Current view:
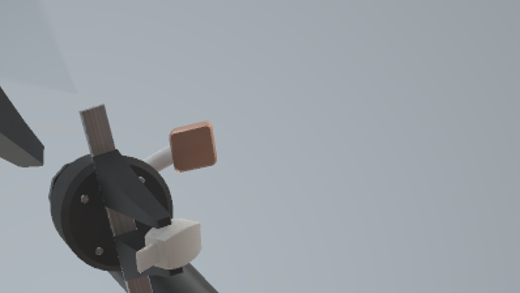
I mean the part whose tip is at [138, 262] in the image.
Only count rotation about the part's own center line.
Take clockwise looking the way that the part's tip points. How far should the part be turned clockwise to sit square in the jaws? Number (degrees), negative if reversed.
11

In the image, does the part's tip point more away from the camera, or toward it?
toward
